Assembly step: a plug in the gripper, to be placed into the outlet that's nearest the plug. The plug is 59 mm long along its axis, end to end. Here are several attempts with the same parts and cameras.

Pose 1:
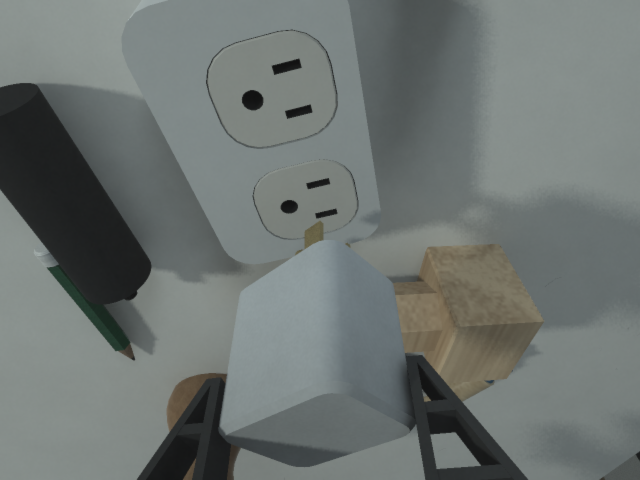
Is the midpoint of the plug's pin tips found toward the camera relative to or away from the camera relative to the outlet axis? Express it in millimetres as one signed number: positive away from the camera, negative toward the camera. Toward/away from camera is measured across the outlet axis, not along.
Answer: 8.5
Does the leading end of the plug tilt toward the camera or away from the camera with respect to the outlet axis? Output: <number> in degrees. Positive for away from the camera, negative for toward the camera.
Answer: -1

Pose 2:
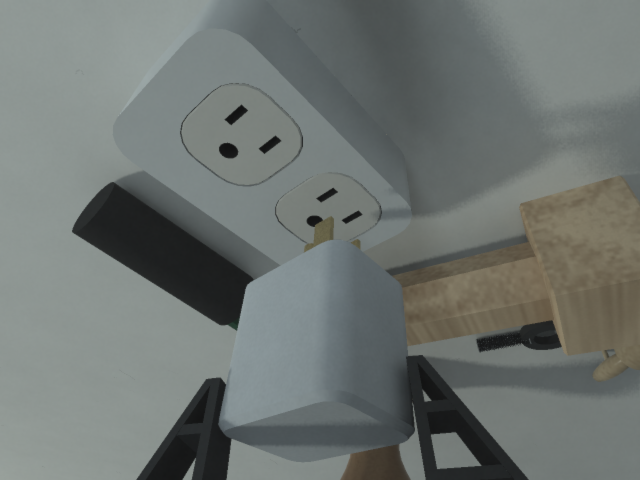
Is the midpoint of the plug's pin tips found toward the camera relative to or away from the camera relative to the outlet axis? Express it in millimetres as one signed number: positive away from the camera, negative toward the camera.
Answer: -0.3
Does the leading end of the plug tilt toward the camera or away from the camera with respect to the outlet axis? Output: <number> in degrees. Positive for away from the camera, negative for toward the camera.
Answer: 0

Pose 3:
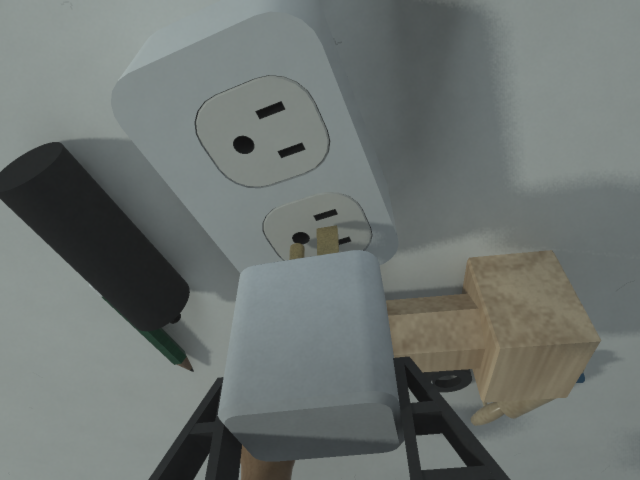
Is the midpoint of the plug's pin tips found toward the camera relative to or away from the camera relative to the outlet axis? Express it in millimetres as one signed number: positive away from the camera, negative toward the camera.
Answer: 2.2
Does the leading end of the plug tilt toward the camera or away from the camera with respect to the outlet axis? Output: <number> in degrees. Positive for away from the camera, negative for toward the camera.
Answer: 0

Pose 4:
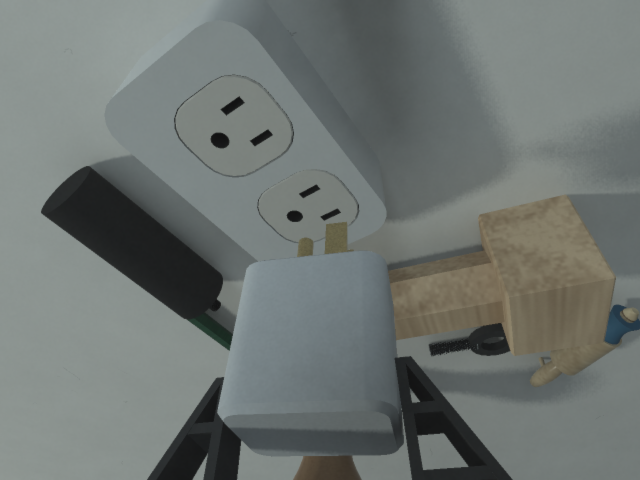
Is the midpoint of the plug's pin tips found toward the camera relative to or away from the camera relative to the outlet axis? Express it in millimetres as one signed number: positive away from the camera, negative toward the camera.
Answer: -3.6
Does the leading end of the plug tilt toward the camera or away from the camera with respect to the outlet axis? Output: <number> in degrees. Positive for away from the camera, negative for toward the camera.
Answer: -2
